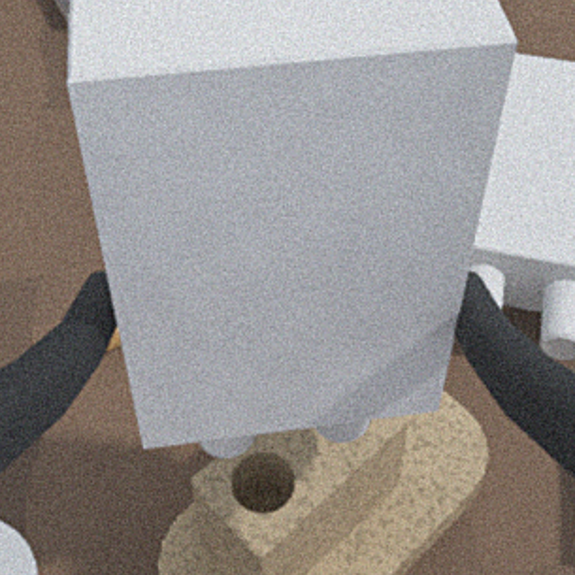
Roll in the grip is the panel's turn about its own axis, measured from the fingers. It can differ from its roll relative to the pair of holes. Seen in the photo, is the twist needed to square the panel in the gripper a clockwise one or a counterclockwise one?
It's a clockwise twist.
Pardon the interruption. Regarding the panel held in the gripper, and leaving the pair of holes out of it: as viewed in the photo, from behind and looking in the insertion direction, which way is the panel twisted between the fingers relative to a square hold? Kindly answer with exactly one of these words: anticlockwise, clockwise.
anticlockwise
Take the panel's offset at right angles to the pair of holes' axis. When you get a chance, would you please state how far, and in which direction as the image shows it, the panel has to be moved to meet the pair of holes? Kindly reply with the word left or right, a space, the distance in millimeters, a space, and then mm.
right 3.0 mm
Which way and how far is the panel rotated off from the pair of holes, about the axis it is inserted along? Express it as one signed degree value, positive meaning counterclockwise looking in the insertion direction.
-35°
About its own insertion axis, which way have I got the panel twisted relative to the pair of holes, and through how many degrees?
Clockwise, through 35 degrees.
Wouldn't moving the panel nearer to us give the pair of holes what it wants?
No
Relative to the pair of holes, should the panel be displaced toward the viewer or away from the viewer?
Away from the viewer
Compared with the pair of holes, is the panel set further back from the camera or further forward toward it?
Further forward
